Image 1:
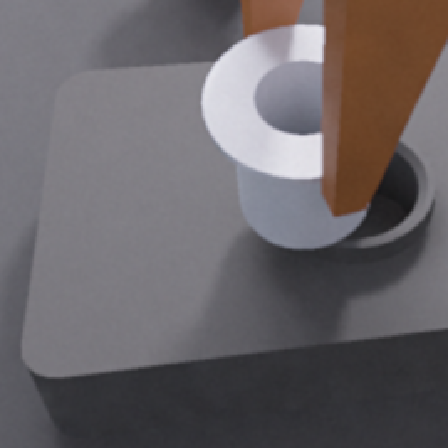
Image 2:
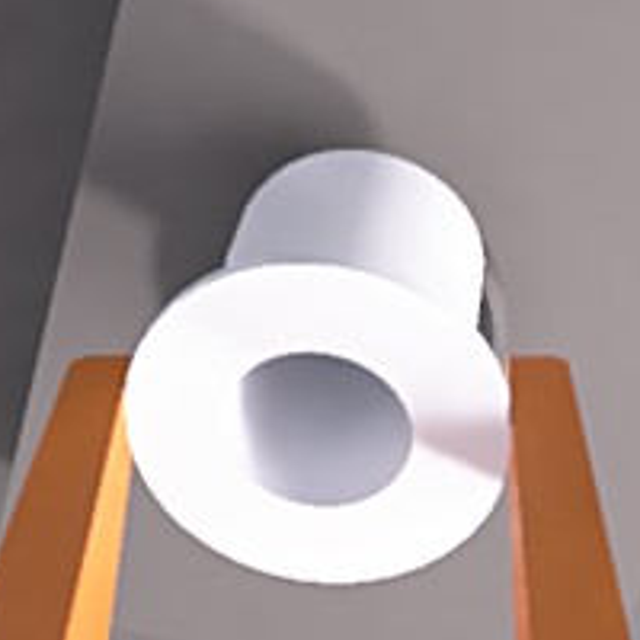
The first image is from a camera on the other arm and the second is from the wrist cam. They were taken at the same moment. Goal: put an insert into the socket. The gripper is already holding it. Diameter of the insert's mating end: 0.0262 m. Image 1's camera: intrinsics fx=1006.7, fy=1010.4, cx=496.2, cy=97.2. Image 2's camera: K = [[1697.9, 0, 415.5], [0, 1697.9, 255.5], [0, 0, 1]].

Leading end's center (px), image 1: (305, 193)
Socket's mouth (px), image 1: (356, 182)
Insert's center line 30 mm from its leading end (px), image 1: (303, 100)
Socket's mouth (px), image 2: (358, 336)
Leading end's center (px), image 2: (358, 259)
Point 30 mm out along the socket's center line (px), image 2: (350, 508)
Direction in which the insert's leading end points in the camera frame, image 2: [0.09, -0.51, 0.86]
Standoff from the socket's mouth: 2.0 mm
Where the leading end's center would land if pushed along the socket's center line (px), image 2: (358, 250)
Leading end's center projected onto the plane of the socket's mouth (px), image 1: (306, 199)

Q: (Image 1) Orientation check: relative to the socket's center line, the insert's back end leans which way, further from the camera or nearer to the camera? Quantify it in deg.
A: Nearer, 5 degrees

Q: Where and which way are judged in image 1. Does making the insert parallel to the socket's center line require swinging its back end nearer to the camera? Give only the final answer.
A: No

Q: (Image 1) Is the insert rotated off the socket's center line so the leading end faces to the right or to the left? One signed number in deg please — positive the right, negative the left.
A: -2

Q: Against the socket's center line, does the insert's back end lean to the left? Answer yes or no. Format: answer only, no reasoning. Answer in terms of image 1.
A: No

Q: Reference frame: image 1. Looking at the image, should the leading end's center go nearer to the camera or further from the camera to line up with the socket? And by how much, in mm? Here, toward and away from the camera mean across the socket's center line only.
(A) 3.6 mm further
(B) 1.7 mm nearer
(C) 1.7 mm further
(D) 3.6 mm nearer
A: A

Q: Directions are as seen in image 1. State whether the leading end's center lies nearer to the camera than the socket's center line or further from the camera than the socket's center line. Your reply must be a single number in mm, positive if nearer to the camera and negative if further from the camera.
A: 3.6
